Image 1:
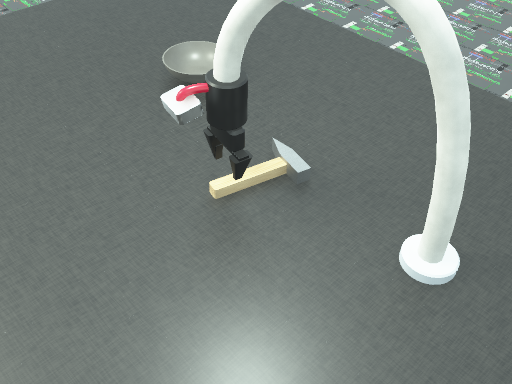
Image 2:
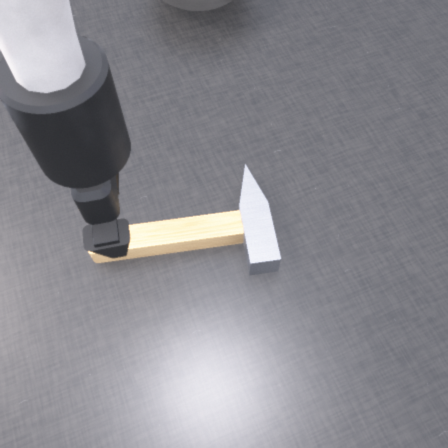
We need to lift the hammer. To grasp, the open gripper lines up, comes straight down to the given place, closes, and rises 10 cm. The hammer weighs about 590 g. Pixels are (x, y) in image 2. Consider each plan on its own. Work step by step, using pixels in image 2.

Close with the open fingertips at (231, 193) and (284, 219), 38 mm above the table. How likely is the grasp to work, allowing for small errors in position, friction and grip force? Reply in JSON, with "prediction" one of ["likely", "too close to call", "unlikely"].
Way in: clear.
Between the pads: nothing. They close 9 mm short of it.
Answer: {"prediction": "unlikely"}

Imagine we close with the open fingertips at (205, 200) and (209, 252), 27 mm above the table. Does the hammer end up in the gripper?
Way in: clear.
Between the pads: nothing. They close 6 mm short of it.
Answer: No.
